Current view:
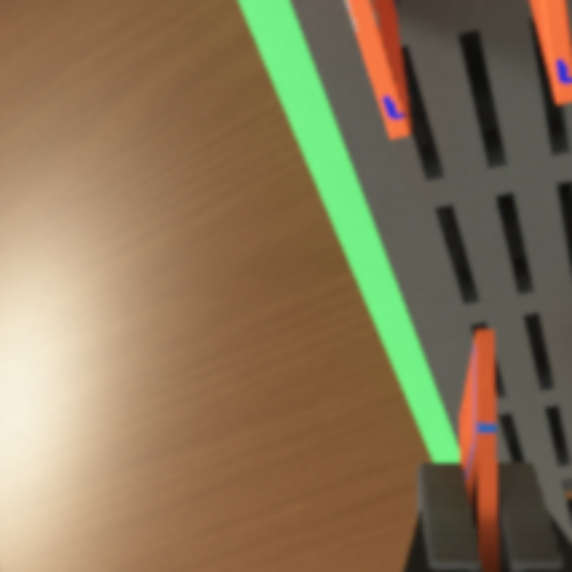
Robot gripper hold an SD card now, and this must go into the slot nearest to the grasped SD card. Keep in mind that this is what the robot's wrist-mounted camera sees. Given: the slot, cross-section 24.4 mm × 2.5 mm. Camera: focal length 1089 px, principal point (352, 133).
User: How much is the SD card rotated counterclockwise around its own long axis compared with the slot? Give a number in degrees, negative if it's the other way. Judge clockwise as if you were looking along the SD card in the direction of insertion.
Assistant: -14

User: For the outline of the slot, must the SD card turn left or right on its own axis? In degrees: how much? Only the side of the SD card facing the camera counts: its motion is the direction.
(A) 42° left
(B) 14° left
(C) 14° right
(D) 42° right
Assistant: B

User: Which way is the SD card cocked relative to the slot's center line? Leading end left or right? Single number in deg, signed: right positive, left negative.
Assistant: 7

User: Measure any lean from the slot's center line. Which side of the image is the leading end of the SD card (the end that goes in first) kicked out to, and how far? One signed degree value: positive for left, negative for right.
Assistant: -7°

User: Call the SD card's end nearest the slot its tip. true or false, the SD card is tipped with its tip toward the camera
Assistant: true

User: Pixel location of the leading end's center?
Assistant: (476, 374)

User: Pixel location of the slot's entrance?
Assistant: (458, 257)

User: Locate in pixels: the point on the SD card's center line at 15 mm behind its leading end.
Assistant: (476, 486)

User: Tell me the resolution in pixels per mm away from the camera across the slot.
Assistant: 4.1

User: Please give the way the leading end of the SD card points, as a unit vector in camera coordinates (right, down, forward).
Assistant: [0.06, -0.77, 0.63]

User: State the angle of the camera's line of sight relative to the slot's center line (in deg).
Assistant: 54°

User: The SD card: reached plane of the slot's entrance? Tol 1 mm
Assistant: No

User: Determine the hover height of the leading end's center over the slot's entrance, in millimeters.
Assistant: 18.8 mm

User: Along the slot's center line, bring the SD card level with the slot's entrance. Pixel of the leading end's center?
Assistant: (458, 257)
